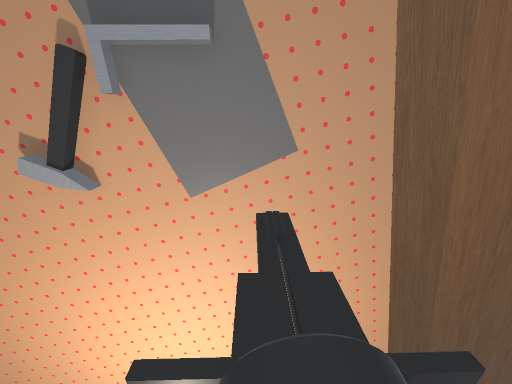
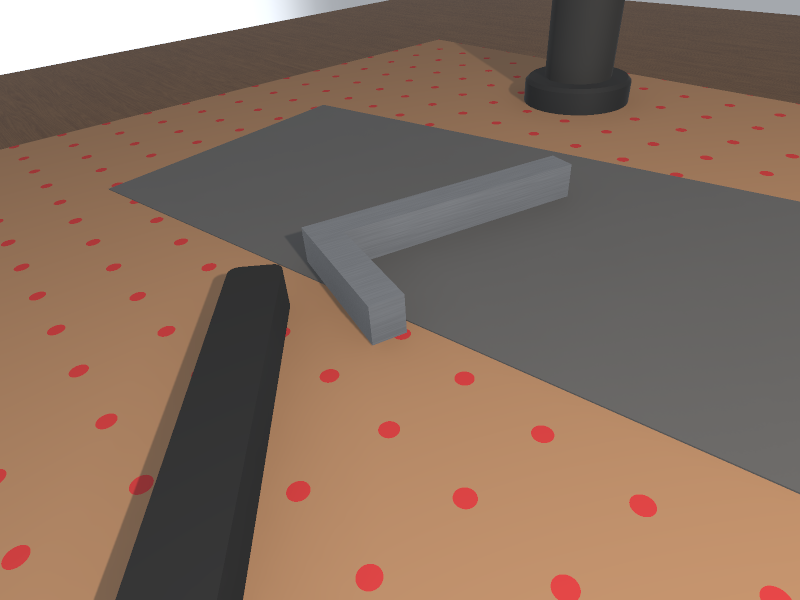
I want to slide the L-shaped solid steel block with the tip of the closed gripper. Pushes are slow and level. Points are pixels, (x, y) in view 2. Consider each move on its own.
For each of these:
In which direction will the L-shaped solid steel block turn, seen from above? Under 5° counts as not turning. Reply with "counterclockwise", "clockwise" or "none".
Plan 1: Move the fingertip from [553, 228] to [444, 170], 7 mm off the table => counterclockwise
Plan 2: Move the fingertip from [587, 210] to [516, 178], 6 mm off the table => counterclockwise
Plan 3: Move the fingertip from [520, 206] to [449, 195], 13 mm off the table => counterclockwise
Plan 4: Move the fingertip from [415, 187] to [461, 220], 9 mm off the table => clockwise
